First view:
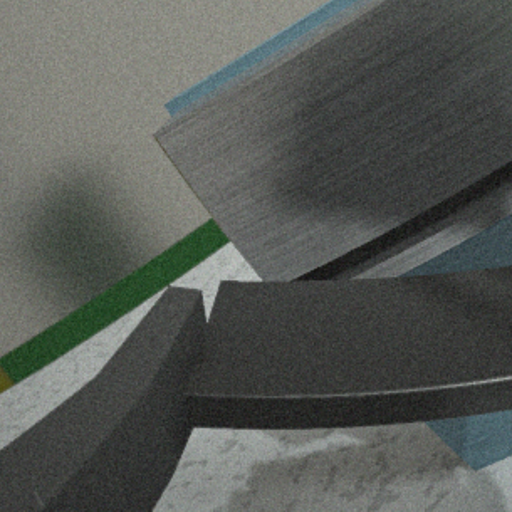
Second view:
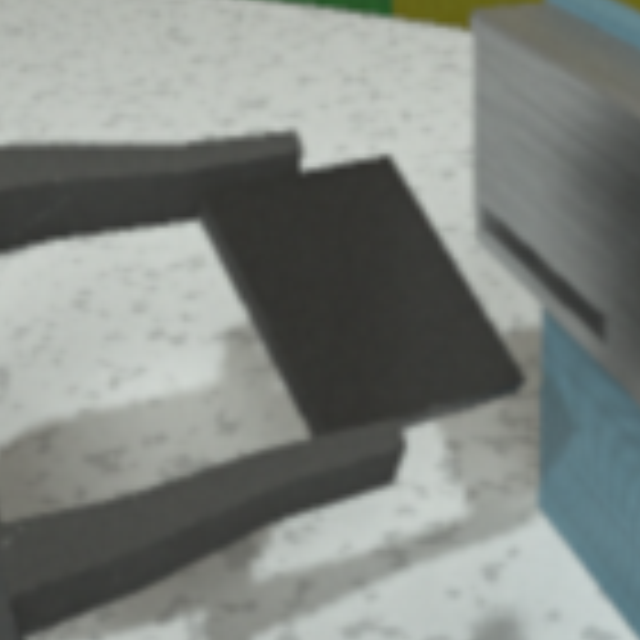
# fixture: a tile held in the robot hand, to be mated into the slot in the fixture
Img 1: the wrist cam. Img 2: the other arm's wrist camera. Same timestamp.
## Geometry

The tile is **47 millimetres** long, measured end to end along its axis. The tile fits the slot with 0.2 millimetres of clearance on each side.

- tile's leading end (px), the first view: [379, 290]
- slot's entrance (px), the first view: [410, 233]
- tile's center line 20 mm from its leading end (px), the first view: [393, 330]
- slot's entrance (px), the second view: [538, 267]
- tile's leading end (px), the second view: [451, 269]
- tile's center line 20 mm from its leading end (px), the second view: [372, 288]
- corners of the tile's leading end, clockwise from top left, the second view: [390, 153], [527, 379], [516, 394], [382, 170]
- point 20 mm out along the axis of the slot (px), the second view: [450, 284]
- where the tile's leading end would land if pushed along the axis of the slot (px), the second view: [523, 255]
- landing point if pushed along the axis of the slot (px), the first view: [383, 250]

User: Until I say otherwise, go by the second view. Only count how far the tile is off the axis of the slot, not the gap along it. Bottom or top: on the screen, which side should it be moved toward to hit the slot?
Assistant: bottom

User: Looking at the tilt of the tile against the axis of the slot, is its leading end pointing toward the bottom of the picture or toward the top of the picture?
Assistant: up

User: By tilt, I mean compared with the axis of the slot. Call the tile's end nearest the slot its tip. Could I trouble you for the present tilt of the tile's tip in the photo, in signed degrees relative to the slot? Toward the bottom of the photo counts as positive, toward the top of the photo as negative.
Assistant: -3°

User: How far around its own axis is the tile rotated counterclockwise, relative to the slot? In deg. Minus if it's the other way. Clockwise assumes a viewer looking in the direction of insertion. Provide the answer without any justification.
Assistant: -32

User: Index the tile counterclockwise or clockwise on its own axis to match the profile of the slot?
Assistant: counterclockwise

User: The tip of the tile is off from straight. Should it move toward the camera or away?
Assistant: toward

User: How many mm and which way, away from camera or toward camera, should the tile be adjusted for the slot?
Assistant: 7 mm toward the camera.

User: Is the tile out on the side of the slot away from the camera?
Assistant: Yes

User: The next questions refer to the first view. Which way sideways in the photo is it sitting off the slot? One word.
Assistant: left
